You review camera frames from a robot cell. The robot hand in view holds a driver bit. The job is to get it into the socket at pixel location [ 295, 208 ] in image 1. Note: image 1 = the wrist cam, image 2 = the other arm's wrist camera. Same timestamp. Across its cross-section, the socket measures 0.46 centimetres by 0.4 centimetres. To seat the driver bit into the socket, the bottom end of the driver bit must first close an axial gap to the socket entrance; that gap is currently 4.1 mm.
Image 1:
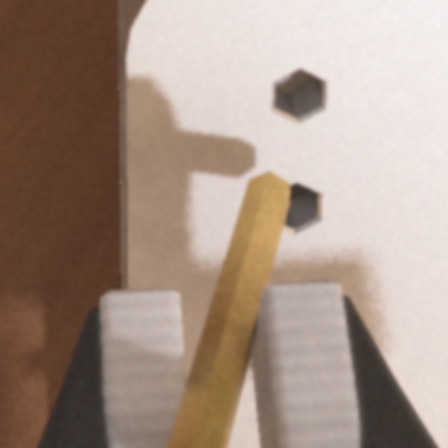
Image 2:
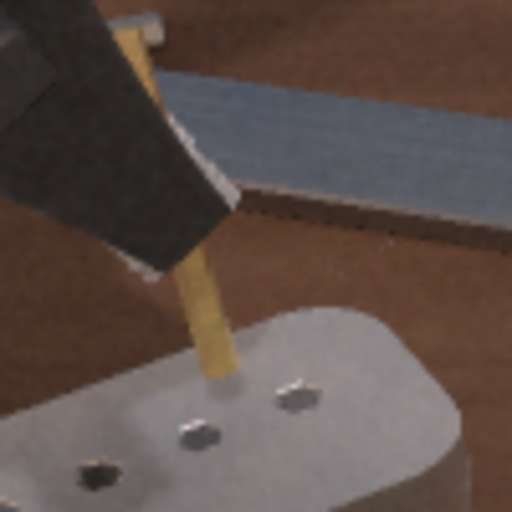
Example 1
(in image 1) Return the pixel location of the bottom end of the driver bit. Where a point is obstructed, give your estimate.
(269, 190)

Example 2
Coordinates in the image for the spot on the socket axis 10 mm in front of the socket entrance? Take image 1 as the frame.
(314, 277)

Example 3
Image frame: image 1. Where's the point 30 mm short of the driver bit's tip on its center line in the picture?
(201, 434)

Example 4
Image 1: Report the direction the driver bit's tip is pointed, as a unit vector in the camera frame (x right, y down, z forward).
[0.18, -0.36, 0.92]

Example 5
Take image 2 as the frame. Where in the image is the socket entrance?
(199, 435)

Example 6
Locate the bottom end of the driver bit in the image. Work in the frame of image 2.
(222, 372)

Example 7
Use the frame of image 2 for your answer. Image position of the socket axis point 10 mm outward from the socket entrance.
(181, 354)

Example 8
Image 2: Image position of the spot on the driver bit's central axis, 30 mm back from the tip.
(137, 85)

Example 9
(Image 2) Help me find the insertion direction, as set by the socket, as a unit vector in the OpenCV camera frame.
[0.06, 0.76, 0.65]

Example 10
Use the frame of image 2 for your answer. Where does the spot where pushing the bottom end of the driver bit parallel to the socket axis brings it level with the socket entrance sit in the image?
(229, 405)

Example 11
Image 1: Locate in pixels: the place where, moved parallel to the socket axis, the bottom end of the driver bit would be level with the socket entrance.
(263, 164)

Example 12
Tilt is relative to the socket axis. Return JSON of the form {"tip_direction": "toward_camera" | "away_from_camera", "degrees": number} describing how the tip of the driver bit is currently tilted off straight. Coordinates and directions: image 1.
{"tip_direction": "away_from_camera", "degrees": 4}

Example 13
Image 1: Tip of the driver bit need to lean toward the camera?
Yes

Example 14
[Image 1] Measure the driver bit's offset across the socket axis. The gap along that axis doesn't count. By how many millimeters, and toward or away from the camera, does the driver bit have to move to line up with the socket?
5 mm away from the camera.

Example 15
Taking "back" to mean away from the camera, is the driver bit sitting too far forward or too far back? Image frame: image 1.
too far forward

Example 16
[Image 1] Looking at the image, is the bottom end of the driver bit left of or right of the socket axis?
Left

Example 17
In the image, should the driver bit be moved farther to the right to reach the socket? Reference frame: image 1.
Yes

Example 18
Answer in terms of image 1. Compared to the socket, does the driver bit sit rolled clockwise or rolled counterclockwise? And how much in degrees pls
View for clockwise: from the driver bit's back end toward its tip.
0°

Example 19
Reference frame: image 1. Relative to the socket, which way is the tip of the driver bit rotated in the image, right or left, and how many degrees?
Right, 15 degrees
